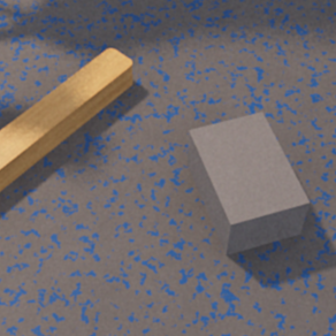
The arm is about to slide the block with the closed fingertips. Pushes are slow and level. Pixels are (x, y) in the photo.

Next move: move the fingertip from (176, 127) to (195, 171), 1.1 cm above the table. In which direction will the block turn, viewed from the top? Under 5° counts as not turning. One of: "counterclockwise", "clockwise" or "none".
counterclockwise
